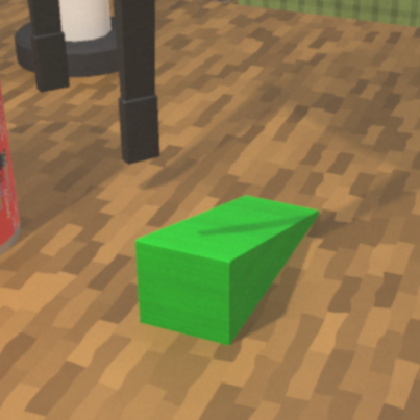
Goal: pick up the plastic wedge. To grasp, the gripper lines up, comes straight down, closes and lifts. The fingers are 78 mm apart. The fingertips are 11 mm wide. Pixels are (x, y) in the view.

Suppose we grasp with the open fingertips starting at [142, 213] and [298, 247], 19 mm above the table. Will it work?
Yes
